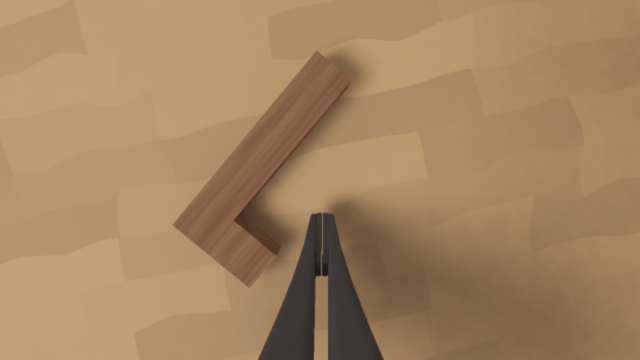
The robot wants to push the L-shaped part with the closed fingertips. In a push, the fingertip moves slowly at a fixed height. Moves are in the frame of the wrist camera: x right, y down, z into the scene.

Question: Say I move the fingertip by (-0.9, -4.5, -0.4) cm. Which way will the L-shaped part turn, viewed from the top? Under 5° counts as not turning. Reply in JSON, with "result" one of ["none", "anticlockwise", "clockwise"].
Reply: {"result": "anticlockwise"}

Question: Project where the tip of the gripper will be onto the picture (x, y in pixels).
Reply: (297, 102)

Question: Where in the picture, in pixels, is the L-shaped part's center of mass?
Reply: (259, 173)

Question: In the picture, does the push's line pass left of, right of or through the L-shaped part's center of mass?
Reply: Right of it

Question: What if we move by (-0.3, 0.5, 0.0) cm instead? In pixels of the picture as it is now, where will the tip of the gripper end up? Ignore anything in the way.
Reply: (313, 232)

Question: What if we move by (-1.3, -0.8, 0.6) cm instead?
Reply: (290, 199)
